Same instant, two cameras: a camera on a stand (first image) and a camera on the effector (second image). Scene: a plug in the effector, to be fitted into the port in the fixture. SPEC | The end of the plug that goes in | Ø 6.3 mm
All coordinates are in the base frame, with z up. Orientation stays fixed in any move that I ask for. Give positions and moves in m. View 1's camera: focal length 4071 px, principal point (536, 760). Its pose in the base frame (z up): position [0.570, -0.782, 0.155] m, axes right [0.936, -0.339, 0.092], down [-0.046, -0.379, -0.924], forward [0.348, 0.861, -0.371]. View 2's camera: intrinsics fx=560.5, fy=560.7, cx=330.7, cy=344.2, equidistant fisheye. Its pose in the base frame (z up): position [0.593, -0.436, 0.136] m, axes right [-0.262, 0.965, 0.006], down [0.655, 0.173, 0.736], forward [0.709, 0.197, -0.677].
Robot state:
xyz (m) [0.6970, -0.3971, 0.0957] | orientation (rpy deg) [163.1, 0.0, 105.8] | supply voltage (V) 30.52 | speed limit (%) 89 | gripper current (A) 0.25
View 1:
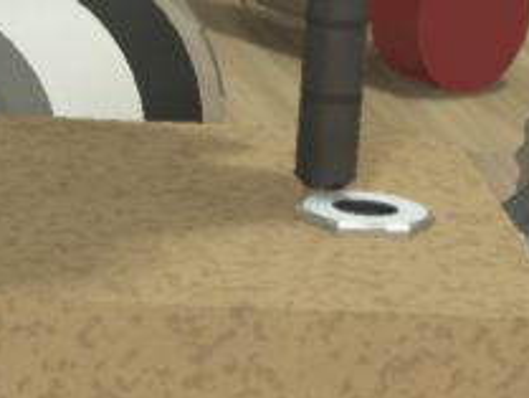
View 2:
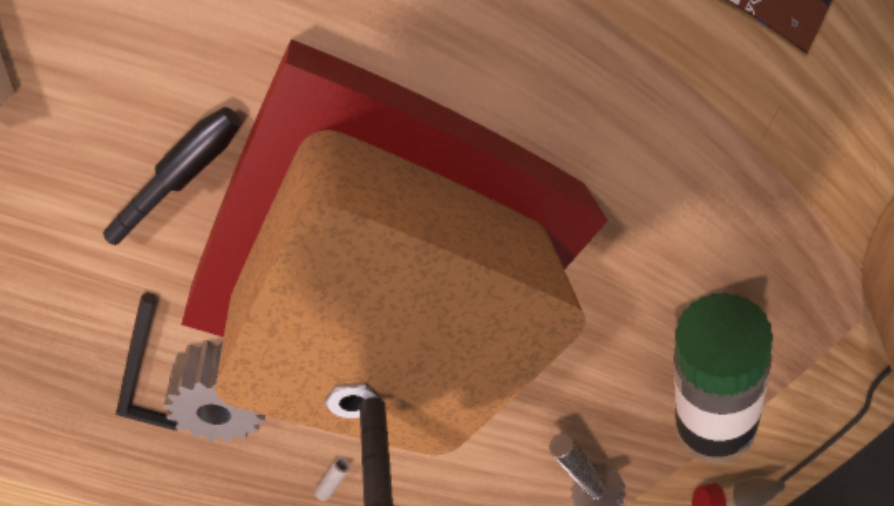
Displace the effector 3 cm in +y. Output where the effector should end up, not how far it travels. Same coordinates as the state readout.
[0.6970, -0.3671, 0.0957]
